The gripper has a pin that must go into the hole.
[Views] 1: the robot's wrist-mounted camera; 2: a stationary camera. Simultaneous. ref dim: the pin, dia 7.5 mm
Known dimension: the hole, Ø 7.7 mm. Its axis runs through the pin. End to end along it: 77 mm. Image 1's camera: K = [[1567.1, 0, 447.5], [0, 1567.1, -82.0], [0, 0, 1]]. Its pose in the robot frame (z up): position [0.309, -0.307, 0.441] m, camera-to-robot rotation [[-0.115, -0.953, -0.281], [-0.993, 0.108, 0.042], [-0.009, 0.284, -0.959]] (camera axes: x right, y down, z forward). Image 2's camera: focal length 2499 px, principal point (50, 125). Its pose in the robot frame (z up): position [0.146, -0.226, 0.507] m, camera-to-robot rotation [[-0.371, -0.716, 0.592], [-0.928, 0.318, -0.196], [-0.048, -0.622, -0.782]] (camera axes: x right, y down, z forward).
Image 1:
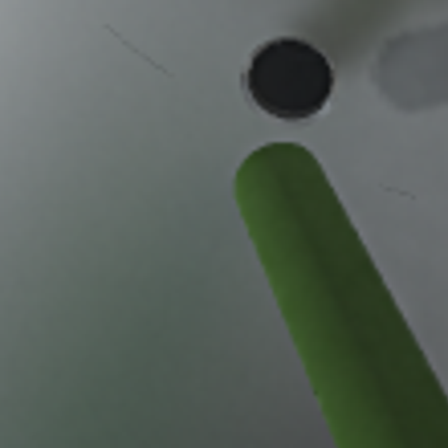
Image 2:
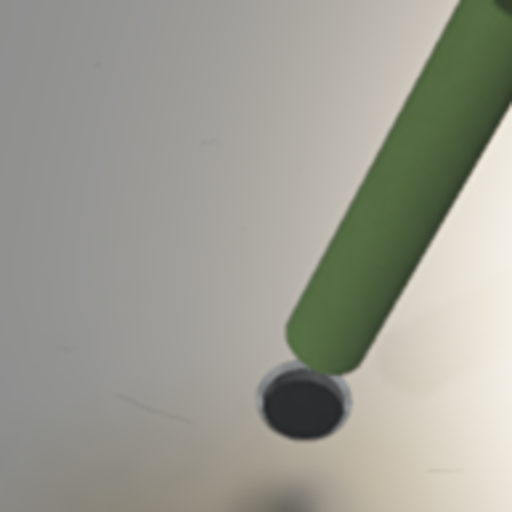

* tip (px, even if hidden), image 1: (275, 178)
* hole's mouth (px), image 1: (289, 83)
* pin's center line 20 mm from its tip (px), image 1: (332, 298)
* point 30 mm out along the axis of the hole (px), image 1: (245, 243)
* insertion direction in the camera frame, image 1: [0.01, -0.28, 0.96]
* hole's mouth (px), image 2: (303, 400)
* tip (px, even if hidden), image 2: (321, 348)
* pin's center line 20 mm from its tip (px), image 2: (402, 202)
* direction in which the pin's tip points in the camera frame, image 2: [-0.26, 0.66, 0.71]
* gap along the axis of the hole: 13.1 mm
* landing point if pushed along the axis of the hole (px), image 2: (315, 427)
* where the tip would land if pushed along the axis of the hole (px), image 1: (292, 114)

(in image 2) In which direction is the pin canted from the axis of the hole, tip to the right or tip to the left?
left

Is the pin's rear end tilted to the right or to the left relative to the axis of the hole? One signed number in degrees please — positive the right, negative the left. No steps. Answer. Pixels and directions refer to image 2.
17

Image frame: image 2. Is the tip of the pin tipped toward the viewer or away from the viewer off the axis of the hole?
toward

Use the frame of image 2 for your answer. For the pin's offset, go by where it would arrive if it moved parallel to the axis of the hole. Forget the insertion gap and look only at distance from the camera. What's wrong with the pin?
Too close to the camera.

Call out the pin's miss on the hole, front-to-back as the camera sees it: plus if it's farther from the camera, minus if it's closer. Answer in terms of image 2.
-2.8 mm

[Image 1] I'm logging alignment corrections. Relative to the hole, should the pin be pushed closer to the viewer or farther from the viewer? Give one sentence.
It should be pushed closer to the viewer.

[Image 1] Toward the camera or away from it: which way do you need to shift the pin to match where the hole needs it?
Toward
